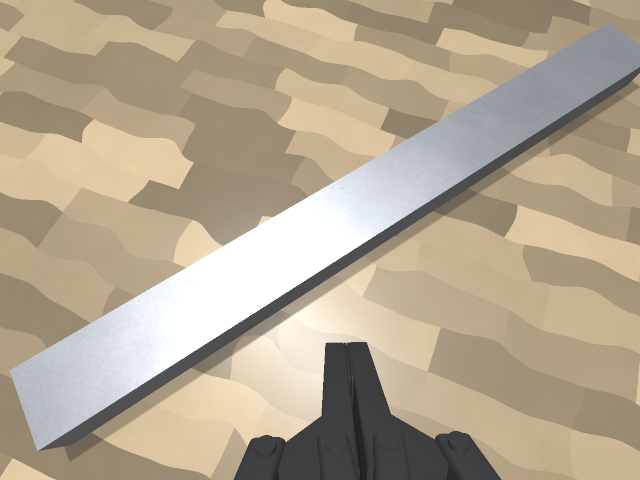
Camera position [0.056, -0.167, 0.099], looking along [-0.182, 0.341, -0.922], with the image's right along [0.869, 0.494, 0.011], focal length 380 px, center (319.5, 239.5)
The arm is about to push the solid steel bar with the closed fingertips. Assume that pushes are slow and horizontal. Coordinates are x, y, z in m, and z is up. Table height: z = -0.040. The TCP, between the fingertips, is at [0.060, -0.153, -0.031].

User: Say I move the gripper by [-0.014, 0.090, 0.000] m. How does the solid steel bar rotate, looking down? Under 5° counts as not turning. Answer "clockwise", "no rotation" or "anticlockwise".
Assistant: no rotation
